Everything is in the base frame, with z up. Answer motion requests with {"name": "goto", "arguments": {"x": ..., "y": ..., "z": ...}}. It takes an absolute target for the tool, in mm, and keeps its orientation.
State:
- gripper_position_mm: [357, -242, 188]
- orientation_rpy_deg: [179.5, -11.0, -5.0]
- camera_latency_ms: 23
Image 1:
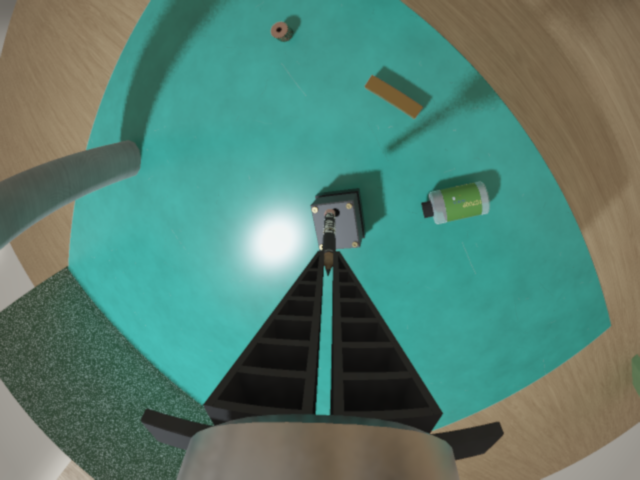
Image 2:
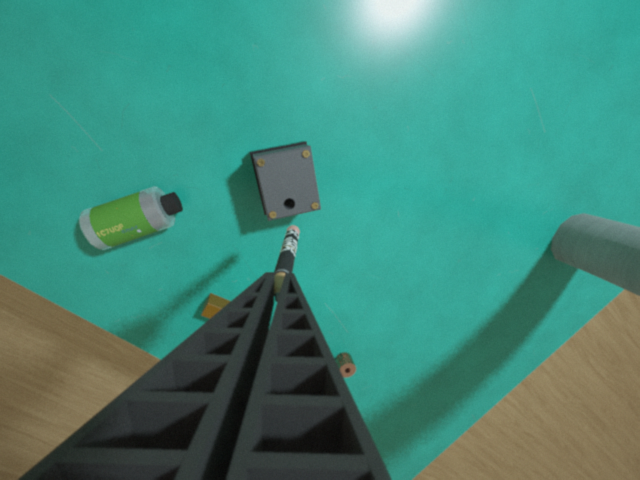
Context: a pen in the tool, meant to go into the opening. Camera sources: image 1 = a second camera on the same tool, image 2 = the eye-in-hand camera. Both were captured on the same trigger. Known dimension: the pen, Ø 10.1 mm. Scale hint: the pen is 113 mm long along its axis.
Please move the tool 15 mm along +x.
{"name": "goto", "arguments": {"x": 372, "y": -242, "z": 188}}
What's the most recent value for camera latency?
23 ms
